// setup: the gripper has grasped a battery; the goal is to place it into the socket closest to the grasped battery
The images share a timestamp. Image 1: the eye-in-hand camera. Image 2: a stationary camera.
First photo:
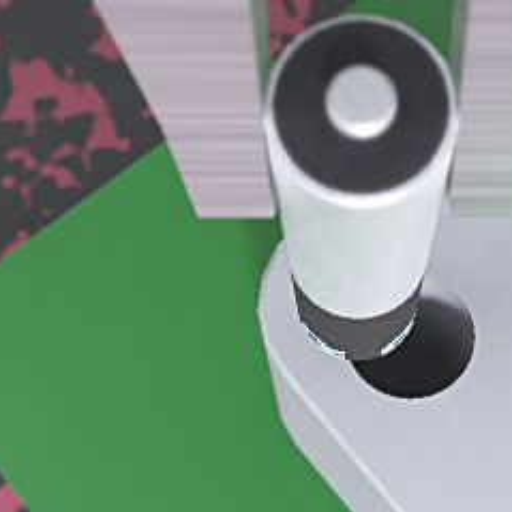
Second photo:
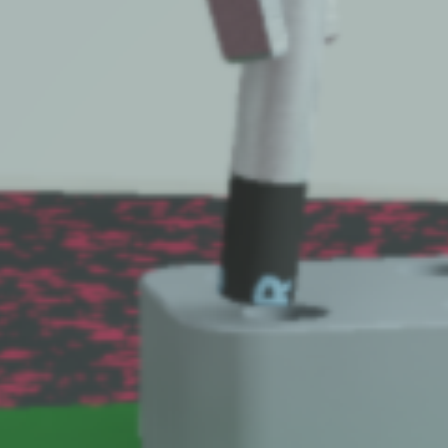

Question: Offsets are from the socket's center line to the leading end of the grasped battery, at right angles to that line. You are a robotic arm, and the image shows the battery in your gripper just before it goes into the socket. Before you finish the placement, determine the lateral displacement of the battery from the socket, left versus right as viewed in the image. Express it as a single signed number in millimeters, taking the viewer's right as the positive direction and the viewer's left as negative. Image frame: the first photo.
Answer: -4.9 mm
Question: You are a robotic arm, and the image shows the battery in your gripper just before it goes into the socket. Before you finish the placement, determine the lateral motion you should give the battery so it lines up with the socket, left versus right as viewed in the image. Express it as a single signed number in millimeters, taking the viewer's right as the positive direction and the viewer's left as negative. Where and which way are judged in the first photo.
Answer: +4.9 mm
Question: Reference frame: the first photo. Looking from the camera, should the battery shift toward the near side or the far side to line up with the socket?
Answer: Near side
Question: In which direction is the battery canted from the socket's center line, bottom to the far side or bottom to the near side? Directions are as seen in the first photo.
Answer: far side
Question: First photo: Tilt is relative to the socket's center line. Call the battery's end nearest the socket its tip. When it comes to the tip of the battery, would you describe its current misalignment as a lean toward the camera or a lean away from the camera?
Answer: Away
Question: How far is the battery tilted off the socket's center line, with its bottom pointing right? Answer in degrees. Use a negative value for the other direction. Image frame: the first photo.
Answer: -0.7
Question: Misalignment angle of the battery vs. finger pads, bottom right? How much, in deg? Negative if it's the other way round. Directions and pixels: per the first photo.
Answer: -0.5
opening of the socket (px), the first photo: (410, 336)
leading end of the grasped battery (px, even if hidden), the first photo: (356, 302)
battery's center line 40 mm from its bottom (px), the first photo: (360, 134)
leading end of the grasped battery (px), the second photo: (255, 297)
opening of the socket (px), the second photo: (286, 312)
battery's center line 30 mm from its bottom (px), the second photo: (280, 77)
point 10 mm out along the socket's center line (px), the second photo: (286, 238)
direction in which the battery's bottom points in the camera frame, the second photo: [-0.13, 0.95, 0.28]
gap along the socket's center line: 2.6 mm
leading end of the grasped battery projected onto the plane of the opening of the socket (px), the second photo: (255, 316)
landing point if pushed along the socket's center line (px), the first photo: (356, 312)
